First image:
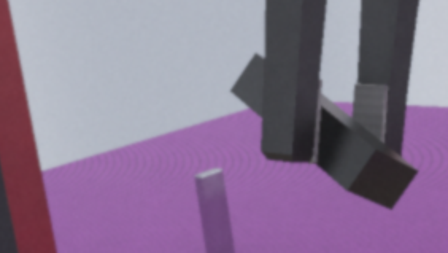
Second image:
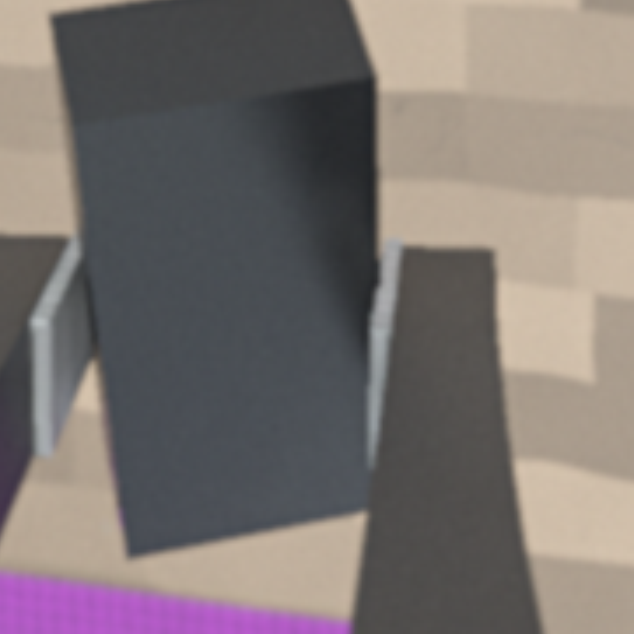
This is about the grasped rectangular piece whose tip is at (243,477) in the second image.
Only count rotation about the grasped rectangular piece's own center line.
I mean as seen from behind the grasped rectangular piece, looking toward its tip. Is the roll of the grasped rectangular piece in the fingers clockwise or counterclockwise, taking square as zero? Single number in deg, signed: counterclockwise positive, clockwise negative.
16
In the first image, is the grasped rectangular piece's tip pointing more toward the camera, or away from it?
Toward
